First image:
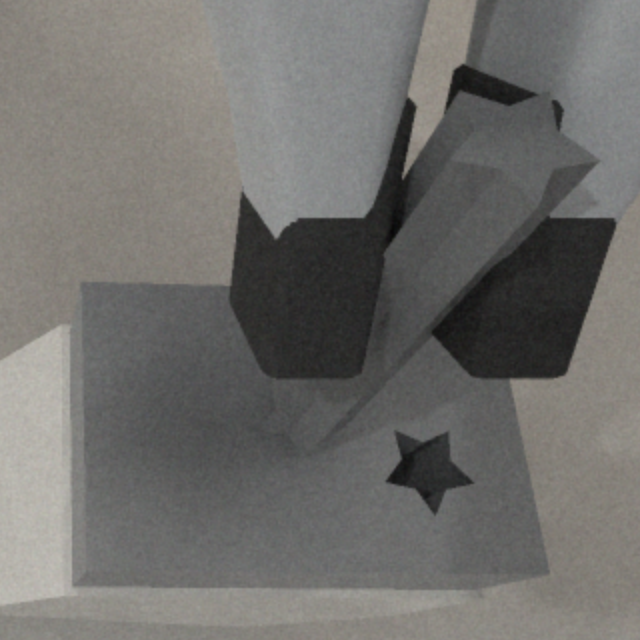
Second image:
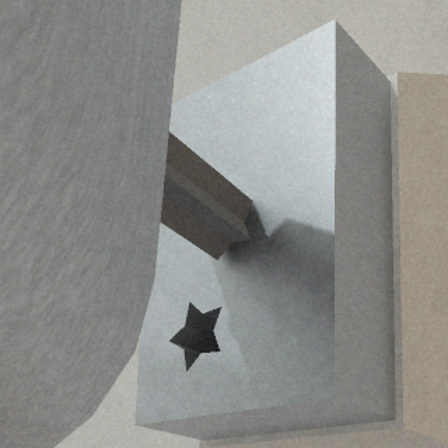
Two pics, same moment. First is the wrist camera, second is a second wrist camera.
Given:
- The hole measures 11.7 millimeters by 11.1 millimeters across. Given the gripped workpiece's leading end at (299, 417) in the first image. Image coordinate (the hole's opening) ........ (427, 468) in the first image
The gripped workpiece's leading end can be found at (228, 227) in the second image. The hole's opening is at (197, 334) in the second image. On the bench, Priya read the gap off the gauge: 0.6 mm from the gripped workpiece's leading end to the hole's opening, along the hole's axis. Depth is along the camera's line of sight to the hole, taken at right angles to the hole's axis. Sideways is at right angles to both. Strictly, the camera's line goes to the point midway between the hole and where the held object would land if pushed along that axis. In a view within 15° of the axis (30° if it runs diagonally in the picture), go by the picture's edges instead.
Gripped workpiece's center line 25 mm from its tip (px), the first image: (368, 330)
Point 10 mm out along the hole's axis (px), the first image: (469, 447)
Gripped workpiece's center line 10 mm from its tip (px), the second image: (187, 196)
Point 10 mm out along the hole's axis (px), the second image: (151, 316)
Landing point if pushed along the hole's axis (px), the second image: (230, 228)
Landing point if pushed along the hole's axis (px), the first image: (297, 418)
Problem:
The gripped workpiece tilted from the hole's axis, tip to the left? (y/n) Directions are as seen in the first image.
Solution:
No
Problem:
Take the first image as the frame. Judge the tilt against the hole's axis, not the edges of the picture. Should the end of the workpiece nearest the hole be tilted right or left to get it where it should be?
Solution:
left
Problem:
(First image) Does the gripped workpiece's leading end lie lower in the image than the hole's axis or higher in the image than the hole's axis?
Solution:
Higher
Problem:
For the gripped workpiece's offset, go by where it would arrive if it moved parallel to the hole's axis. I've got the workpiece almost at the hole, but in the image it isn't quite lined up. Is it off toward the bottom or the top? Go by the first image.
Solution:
top
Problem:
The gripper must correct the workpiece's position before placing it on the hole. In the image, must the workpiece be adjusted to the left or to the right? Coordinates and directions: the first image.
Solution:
To the right
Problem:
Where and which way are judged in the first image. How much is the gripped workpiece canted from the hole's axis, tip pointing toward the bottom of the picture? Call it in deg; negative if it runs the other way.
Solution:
3.2
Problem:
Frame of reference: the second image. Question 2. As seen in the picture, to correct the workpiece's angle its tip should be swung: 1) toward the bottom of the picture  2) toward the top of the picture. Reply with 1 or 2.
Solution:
2
